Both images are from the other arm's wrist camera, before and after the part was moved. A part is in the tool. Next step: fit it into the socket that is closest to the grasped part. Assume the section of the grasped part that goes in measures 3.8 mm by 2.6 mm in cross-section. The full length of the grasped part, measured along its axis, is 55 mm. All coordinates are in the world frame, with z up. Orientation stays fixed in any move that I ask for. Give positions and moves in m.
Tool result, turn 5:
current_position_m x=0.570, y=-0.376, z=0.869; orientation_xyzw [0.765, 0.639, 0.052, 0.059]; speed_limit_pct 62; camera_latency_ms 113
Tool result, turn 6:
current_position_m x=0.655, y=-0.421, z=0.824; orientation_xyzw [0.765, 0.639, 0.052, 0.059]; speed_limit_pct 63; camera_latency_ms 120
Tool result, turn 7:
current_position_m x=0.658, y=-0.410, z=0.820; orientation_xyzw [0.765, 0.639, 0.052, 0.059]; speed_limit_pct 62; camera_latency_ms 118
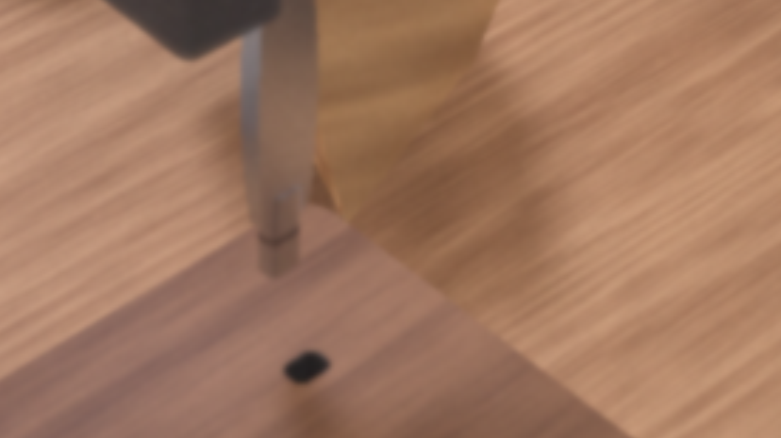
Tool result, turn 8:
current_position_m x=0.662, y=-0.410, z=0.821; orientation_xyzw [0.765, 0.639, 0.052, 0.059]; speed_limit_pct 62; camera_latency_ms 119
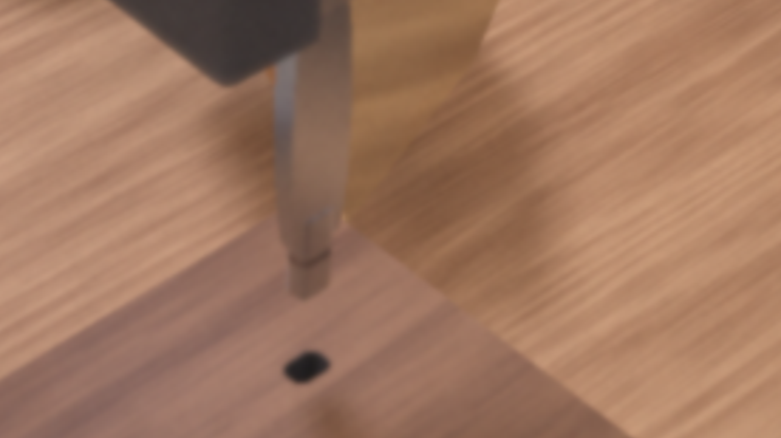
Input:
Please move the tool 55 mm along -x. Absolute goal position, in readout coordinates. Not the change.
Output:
x=0.607, y=-0.410, z=0.821
